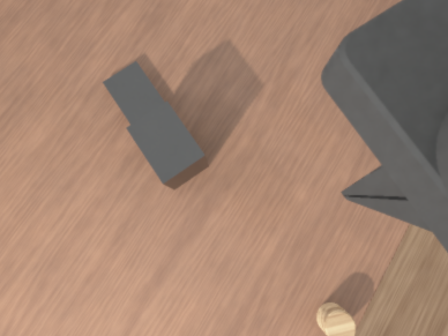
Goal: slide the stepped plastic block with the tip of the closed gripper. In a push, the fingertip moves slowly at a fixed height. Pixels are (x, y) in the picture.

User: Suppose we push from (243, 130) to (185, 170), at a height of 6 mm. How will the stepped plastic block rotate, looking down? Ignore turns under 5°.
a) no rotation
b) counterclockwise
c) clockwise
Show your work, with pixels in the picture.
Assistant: In the picture, it goes mostly left.
The center of mass is at (165, 140). Projected to the push's height, it's at (169, 144).
The push's line passes below the center of mass.
Pushing left, below the center of mass, turns it clockwise.
Answer: c
